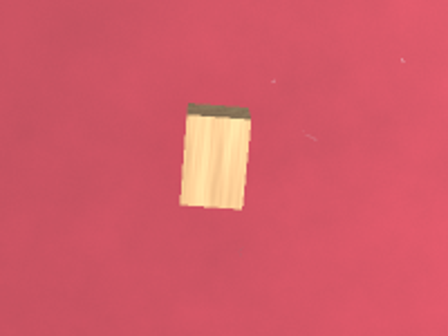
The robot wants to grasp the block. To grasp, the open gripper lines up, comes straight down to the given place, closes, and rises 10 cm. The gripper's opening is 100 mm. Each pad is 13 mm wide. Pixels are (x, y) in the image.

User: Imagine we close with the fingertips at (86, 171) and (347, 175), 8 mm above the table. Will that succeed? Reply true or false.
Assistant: true
